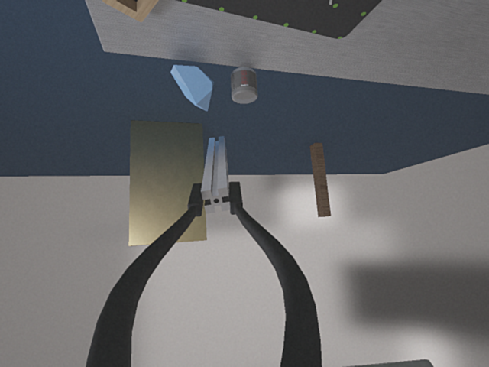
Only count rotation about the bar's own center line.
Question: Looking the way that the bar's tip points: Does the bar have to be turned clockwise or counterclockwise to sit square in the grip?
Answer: Clockwise
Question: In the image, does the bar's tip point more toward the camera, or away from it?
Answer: Away
